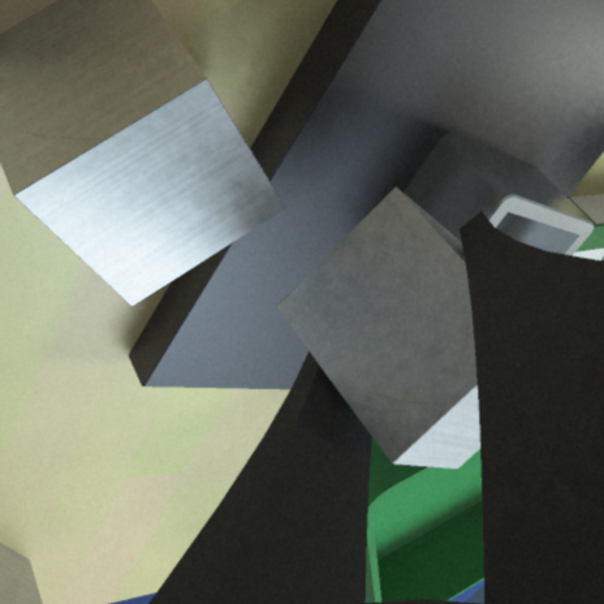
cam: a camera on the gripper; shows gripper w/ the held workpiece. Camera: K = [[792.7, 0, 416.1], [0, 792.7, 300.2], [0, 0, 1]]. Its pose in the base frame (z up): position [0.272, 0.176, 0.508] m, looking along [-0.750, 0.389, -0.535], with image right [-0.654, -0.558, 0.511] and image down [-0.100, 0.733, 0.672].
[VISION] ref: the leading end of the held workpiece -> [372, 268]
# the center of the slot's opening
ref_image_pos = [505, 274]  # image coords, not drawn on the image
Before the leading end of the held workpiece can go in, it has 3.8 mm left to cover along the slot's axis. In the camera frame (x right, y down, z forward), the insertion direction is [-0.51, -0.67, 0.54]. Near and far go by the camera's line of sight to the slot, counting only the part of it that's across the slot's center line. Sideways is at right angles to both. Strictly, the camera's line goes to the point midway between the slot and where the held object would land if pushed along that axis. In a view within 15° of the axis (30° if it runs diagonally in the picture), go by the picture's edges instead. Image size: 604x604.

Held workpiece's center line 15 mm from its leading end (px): [421, 327]
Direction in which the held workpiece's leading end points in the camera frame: [-0.59, -0.69, 0.42]
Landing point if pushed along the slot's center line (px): [362, 255]
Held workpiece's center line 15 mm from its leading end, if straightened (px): [415, 326]
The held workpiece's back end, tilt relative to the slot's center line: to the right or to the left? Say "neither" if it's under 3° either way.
neither
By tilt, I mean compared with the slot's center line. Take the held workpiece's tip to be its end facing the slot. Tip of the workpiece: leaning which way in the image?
Left
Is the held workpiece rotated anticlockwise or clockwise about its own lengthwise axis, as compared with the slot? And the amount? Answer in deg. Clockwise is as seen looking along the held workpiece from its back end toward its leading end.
17° clockwise
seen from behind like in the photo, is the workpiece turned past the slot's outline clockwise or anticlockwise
clockwise
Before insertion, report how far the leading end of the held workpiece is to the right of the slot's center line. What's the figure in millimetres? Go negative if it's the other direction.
-20
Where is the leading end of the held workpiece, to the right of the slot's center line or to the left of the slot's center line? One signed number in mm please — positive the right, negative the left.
-20
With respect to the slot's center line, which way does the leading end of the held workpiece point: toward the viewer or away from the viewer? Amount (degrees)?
7° toward
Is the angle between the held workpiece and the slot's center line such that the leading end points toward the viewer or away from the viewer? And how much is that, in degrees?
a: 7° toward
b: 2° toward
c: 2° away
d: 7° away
a
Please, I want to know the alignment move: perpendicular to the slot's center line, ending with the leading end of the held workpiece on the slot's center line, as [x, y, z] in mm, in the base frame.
[-43.3, -2.5, 0.0]
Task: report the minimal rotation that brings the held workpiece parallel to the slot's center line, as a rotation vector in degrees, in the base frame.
[1, 8, 0]
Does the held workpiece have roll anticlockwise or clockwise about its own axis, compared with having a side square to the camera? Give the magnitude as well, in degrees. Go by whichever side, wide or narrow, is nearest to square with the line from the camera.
10° anticlockwise
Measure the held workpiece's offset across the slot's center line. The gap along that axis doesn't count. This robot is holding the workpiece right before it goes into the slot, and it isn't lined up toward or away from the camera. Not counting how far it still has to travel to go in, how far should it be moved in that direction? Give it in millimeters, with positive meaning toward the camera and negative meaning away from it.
-39 mm
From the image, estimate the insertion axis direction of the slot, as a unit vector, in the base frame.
[0.00, 0.00, -1.00]
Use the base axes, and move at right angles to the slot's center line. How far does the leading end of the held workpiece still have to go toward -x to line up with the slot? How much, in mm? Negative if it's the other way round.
43
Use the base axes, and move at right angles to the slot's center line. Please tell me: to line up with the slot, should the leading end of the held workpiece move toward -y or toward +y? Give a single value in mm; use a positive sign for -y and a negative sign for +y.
3
